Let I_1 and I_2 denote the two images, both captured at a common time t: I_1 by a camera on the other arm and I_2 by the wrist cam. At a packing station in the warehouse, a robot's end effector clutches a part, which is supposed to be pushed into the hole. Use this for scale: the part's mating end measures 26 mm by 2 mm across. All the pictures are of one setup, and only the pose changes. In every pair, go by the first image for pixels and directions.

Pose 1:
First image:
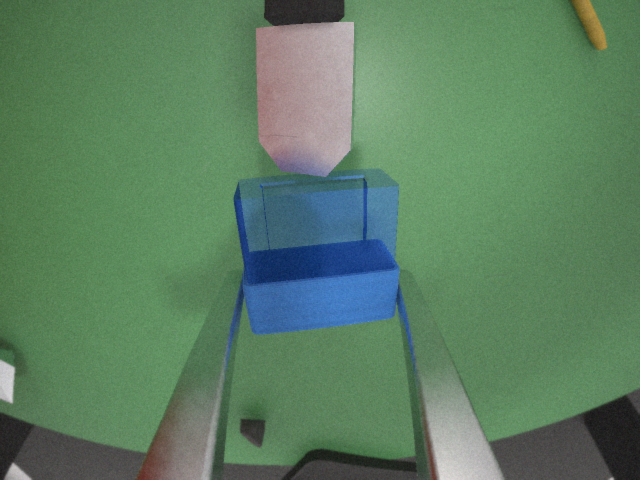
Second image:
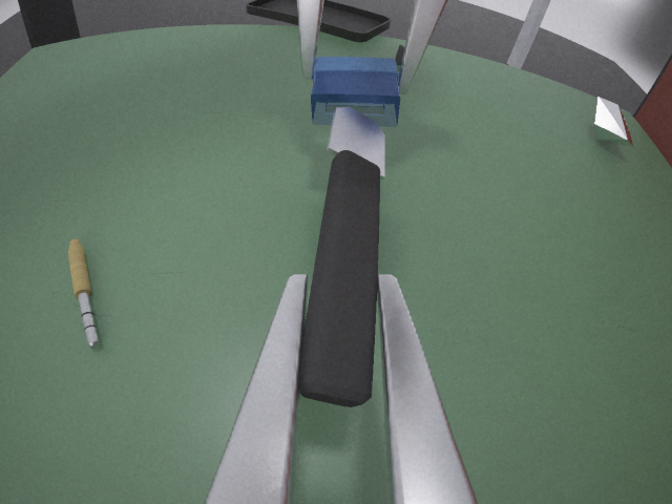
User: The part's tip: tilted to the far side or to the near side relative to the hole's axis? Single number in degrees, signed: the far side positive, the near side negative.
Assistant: 1
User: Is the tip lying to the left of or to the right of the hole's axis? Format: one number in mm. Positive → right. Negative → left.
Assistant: -2.7
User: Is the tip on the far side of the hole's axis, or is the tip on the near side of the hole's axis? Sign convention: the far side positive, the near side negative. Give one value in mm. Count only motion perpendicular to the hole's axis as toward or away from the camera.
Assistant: 0.2
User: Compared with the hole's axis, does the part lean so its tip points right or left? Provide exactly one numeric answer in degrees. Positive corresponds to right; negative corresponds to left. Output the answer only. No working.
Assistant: -3

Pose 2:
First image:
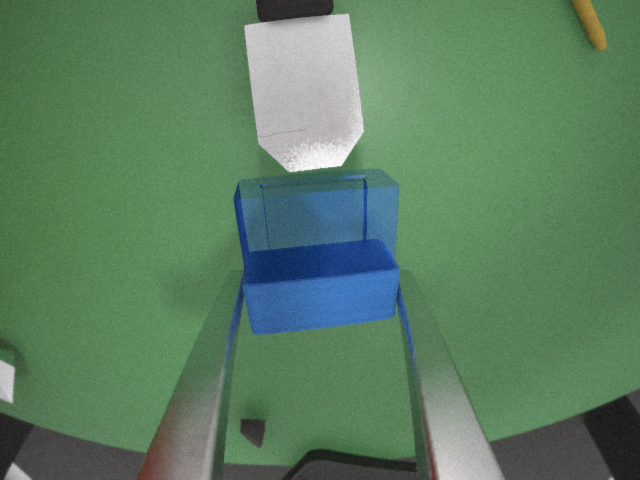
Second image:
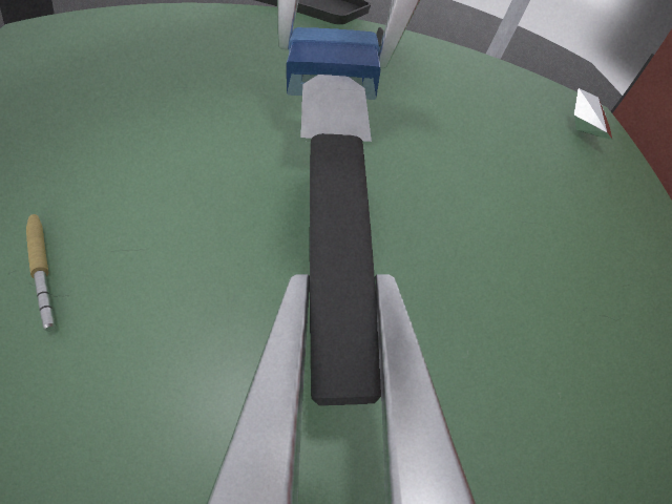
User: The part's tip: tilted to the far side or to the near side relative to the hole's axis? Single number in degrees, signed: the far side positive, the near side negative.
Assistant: -10
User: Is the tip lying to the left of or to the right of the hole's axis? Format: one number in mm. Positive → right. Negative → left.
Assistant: 0.4
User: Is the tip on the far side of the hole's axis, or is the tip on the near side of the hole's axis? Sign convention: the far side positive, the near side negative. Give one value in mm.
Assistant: -4.7
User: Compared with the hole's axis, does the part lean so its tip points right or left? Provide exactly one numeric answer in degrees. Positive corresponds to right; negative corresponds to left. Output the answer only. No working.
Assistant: 4

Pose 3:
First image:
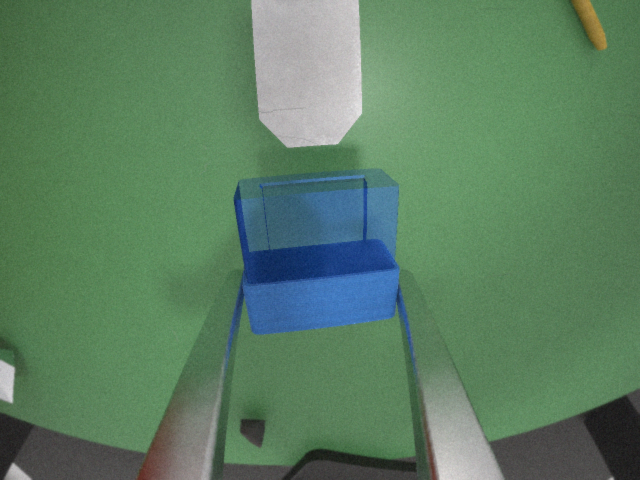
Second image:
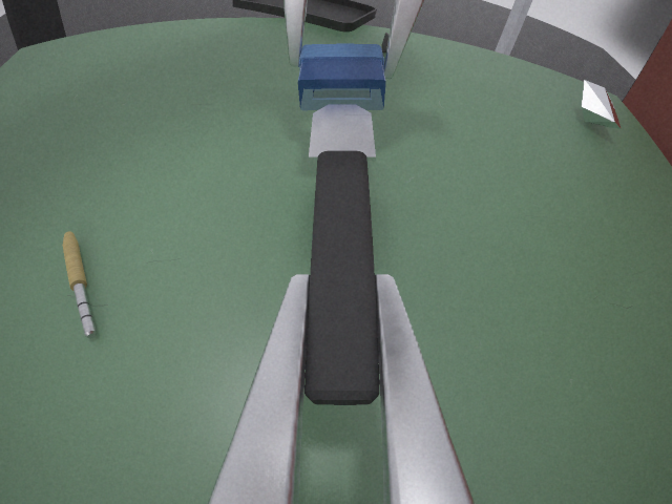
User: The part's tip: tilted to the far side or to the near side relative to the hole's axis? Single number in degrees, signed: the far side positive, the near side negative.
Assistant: 0
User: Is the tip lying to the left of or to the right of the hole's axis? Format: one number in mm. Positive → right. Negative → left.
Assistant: 0.0
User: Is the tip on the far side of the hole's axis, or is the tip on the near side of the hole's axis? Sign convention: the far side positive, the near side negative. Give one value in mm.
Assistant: 0.0
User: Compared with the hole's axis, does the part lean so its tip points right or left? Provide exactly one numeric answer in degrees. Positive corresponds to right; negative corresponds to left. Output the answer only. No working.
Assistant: 0

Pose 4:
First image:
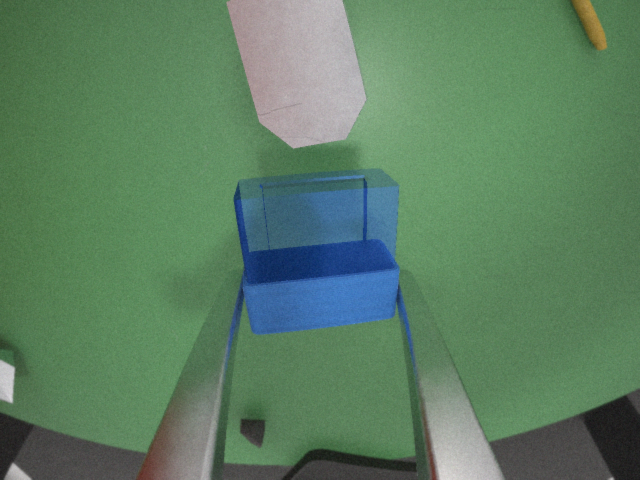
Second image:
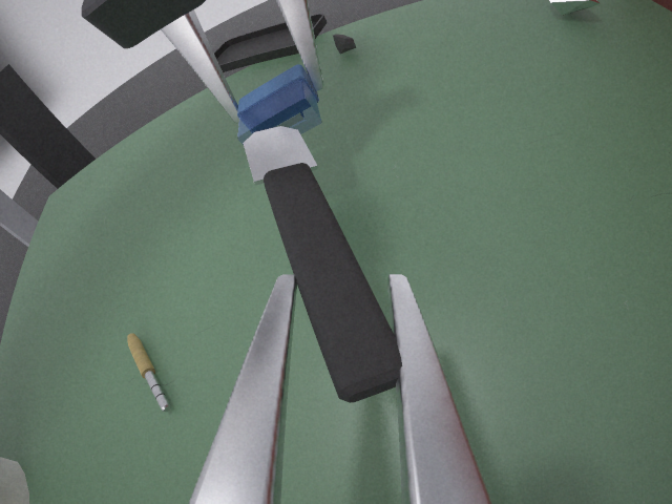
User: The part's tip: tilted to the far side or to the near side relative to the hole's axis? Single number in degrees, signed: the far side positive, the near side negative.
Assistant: -1
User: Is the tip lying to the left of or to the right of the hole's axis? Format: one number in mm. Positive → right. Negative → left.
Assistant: 1.7
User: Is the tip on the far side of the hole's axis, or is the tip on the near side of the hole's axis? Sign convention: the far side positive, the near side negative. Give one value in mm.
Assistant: -9.8
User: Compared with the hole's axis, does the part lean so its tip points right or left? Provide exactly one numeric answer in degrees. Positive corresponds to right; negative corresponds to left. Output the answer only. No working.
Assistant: 11
